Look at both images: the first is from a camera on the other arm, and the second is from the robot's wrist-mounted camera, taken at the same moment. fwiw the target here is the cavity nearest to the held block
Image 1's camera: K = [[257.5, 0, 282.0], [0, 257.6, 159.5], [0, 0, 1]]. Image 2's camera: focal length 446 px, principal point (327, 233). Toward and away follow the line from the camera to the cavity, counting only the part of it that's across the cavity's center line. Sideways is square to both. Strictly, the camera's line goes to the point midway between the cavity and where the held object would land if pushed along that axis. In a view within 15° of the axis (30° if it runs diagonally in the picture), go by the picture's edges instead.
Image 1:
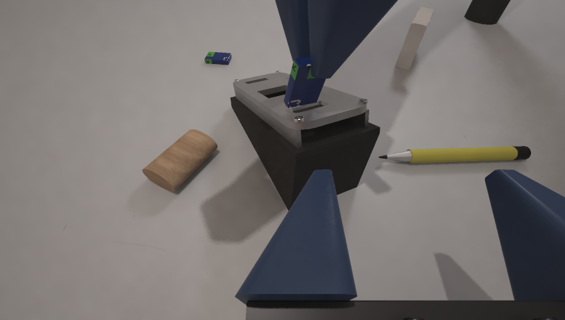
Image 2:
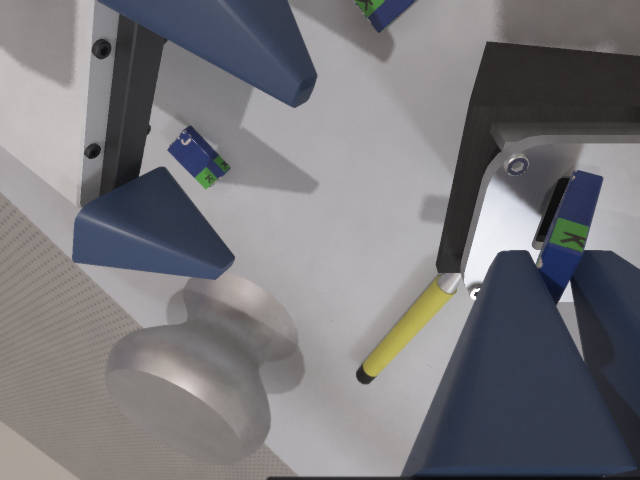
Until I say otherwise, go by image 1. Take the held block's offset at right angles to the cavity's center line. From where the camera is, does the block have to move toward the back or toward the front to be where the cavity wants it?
back
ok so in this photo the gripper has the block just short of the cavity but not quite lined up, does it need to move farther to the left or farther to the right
farther to the right
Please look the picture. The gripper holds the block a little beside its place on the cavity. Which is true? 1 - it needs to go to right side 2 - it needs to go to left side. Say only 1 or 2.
1
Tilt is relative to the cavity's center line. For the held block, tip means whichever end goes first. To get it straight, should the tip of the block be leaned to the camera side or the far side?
Lean it 27° to the camera side.
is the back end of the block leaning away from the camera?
no
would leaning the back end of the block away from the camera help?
yes
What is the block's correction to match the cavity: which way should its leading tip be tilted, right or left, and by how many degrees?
Right, 17 degrees
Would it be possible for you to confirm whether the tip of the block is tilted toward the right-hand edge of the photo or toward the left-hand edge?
It is tilted toward the left-hand edge.
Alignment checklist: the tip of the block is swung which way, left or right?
left
